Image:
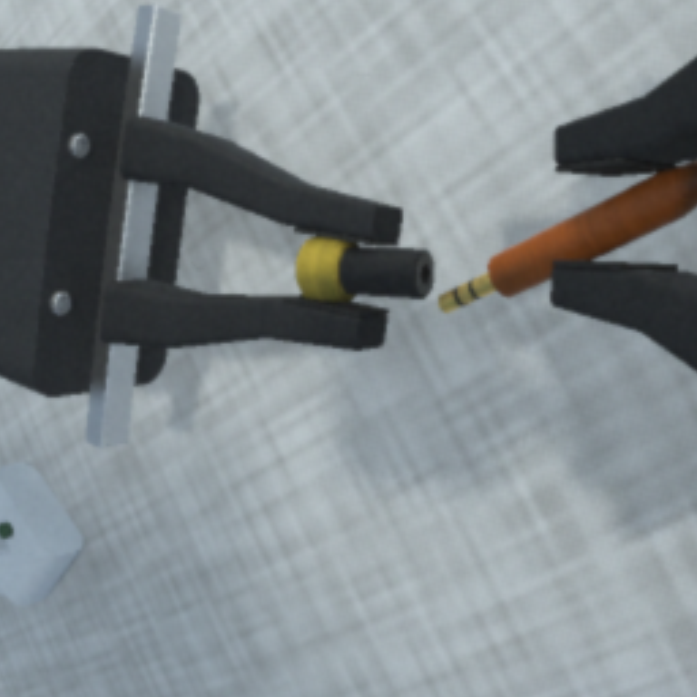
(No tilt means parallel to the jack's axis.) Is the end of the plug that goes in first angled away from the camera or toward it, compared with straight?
away

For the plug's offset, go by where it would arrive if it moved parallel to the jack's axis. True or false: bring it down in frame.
False

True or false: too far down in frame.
True

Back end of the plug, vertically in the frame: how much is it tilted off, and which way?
23°, up
